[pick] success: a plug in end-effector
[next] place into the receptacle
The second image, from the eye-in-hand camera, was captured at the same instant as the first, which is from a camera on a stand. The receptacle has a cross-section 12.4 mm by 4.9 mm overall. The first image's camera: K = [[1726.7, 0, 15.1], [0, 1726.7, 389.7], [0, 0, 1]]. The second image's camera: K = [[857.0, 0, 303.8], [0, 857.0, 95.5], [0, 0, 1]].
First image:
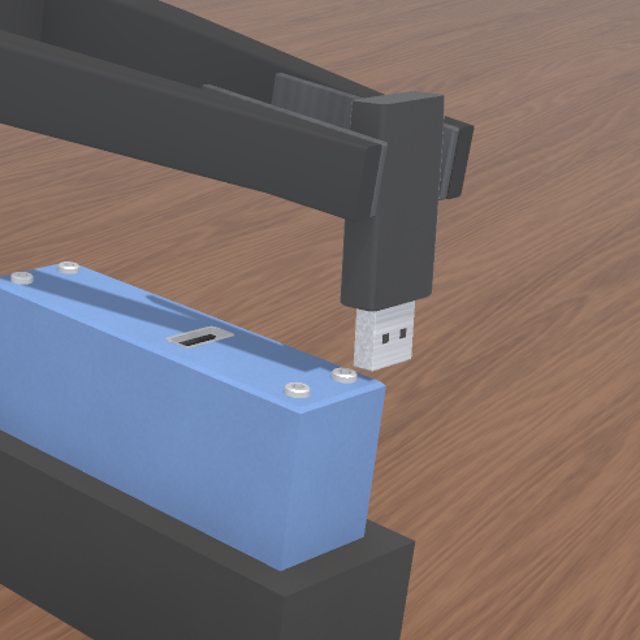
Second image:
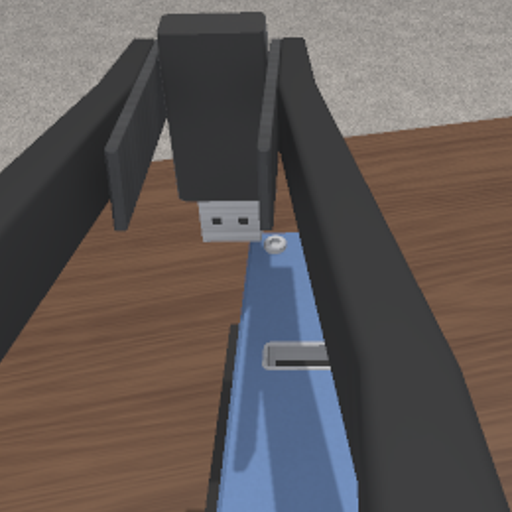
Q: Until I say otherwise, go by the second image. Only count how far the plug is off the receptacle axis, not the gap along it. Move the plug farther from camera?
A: No
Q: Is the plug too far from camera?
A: Yes
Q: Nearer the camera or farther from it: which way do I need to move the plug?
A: Nearer the camera.
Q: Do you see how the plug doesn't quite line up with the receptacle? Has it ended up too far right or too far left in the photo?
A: It's ended up too far left.
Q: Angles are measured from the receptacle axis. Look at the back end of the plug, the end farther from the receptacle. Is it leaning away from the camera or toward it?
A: Toward it
